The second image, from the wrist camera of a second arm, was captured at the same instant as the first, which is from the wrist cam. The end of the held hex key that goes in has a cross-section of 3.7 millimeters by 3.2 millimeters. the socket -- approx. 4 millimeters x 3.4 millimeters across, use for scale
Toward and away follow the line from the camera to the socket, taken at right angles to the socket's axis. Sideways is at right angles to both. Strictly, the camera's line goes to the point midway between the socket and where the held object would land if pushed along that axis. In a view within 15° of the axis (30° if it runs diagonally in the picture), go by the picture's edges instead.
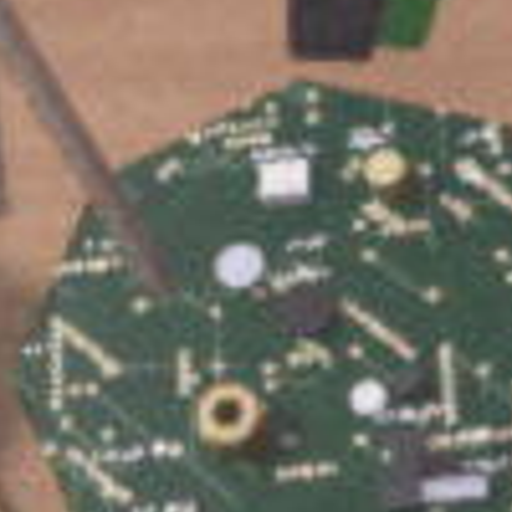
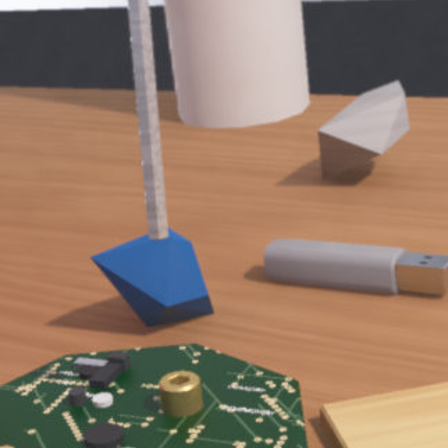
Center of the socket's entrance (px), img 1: (227, 412)
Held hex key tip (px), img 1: (164, 287)
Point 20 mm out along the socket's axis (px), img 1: (188, 336)
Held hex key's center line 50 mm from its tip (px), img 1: (34, 80)
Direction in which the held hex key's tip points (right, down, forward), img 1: [0.24, 0.26, 0.94]
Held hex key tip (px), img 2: (158, 237)
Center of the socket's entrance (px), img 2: (179, 379)
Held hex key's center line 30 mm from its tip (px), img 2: (142, 54)
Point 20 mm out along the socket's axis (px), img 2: (165, 275)
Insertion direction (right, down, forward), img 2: [0.12, 0.92, 0.37]
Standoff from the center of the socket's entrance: 27.7 mm
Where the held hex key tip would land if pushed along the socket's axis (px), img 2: (178, 385)
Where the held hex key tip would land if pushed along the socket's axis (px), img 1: (219, 396)

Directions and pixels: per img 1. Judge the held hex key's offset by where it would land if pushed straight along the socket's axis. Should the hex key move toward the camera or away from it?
toward

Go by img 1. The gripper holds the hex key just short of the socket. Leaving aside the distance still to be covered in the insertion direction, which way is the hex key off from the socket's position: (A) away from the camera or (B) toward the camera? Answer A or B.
A

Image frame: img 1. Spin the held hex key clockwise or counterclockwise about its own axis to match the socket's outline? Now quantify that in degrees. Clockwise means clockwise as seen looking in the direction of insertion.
Can't tell exactly from this view: somewhere between 6 degrees clockwise and 28 degrees counterclockwise. I'd look again from closer, or from another side.

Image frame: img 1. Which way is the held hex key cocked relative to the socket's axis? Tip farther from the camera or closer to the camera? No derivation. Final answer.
Farther

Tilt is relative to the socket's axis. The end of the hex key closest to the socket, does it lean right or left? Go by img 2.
It leans left.

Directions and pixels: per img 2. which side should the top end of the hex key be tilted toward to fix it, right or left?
left
